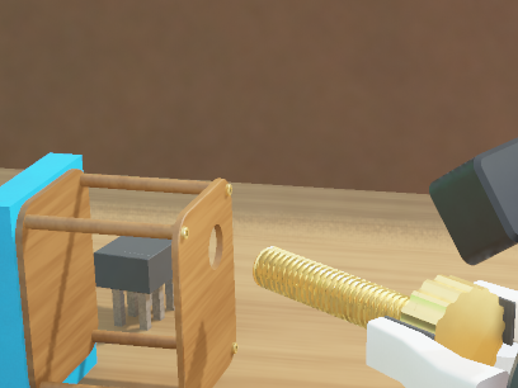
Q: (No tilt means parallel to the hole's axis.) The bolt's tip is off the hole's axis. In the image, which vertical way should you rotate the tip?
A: Down

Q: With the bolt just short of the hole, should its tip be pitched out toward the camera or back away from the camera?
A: Out toward the camera

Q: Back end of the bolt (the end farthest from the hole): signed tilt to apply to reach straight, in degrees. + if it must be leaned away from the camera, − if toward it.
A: 30°

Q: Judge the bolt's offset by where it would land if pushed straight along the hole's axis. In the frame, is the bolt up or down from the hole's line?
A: It's down from the line in the frame.

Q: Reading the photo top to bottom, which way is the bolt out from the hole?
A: Toward the bottom

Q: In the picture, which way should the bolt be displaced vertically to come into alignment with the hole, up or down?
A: Up
